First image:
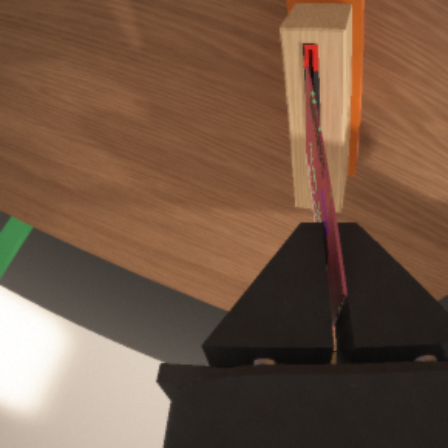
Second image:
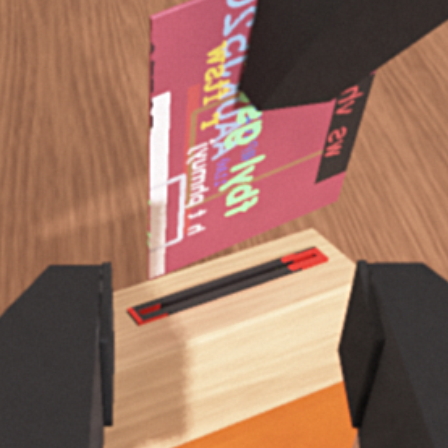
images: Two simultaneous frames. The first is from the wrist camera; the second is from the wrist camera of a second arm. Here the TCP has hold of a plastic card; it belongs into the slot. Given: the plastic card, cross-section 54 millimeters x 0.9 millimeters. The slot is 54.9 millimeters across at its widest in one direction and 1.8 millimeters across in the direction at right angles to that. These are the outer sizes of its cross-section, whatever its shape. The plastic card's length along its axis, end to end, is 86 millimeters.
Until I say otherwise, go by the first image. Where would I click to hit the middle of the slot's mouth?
(312, 105)

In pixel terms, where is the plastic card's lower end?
(307, 116)

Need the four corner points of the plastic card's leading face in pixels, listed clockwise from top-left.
(305, 68), (308, 68), (307, 154), (305, 154)

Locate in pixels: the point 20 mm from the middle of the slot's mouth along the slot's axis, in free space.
(305, 130)

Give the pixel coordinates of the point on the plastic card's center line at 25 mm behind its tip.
(314, 162)

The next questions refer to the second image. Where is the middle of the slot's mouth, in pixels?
(231, 282)

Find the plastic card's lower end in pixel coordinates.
(244, 239)

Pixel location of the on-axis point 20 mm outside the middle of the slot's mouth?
(239, 219)

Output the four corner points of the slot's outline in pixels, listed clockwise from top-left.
(140, 310), (311, 253), (315, 256), (143, 314)

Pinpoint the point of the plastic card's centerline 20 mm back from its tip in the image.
(251, 191)

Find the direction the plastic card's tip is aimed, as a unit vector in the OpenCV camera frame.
[0.07, 0.48, 0.87]

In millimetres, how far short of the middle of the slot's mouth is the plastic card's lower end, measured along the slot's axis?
13 mm

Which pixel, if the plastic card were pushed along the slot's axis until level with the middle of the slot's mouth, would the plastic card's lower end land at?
(238, 279)

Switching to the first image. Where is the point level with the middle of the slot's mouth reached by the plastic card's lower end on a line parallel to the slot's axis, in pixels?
(312, 100)

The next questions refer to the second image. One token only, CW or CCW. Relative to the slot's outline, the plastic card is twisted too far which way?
CW

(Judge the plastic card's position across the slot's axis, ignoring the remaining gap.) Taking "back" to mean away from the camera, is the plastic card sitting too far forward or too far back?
too far back

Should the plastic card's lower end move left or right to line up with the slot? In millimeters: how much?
2 mm left

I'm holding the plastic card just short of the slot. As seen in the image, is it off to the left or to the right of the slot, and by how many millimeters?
To the right, 2 mm

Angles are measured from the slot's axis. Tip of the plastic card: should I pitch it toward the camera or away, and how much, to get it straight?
Toward, 20°

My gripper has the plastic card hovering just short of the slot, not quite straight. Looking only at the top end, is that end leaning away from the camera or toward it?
Toward the camera.
